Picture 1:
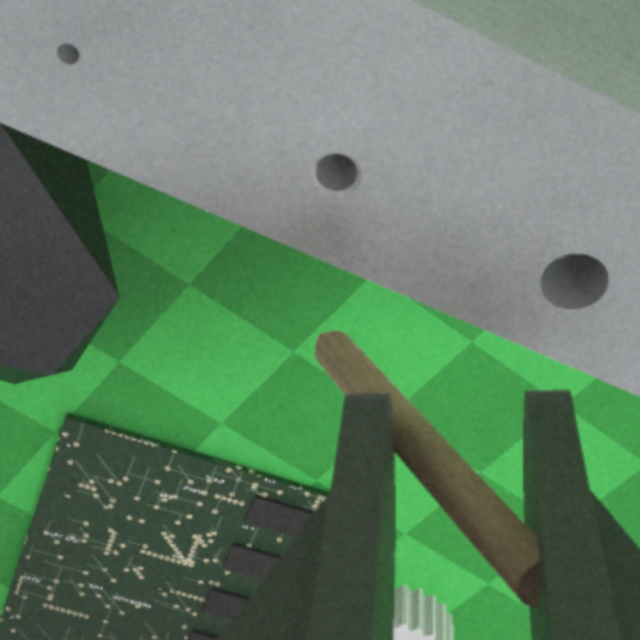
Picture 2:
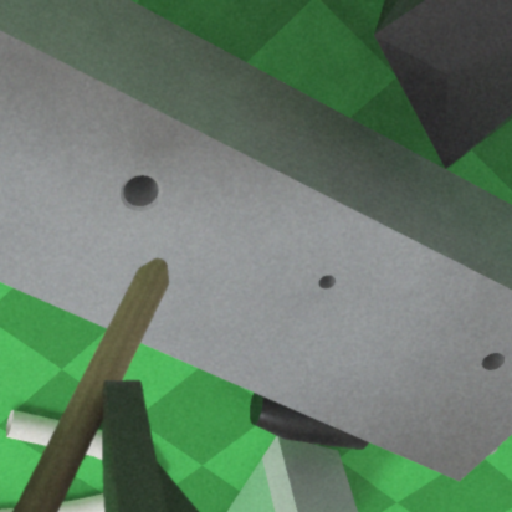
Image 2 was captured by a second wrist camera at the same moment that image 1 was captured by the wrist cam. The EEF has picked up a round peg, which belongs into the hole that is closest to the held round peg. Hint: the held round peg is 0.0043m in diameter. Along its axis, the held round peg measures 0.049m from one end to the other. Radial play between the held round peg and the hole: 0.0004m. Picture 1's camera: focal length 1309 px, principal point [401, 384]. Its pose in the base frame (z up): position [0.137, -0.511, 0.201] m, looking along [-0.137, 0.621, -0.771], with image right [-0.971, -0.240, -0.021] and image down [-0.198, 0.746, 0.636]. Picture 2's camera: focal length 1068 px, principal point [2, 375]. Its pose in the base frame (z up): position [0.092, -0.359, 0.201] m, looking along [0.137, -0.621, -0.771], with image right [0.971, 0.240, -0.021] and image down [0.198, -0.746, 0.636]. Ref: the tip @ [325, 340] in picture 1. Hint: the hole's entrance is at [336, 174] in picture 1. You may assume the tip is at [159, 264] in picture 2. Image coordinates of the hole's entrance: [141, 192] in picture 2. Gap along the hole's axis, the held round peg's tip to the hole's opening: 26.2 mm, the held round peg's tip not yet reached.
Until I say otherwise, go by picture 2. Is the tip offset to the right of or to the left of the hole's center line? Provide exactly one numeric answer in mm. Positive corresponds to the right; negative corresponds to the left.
0.9
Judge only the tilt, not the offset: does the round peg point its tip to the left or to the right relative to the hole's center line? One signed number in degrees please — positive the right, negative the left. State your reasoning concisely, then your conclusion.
Tip at [159, 264]
30 mm back along its center line: [66, 450]
If it were straight, that would be at [187, 427]
The difference has a component of 125.5 px to the left
At about 9.53 px/mm, that's 125.5 / 9.53 = 13.2 mm
Its tail end leans asin(13.2 / 30) = 26° that way, so its tip points to the right
Answer: 26
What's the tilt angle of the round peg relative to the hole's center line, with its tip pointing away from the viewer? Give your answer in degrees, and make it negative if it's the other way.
-8
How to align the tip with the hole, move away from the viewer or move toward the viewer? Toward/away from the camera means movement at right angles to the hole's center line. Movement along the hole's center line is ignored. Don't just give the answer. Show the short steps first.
Picture 2: tip at [159, 264], hole at [141, 192]
Picture 1: tip at [325, 340], hole at [336, 174]
Let g be the gap along the axis, d the offset away from picture 2's camera, and s the offset to the right in picture 2
s ≈ 0.9 mm
In picture 2 it looks 9.0 mm out along the axis: 0.5 g + 0.86 d = 9.0
In picture 1 it looks 17.6 mm out along the axis: 0.51 g - 0.81 d + 0.3 s = 17.6
Solving: g = 26.3 mm, d = -4.8 mm
Answer: away
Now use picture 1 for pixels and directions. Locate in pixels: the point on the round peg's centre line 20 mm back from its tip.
[395, 419]
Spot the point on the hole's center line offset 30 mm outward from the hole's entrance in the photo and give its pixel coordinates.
[319, 324]
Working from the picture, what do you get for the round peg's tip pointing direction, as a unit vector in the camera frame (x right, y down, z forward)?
[-0.38, -0.40, 0.83]
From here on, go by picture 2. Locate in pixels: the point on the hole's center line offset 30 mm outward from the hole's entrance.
[160, 314]
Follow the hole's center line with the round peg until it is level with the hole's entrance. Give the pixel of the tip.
[142, 162]
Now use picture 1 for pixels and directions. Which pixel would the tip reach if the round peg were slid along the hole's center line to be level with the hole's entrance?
[339, 210]
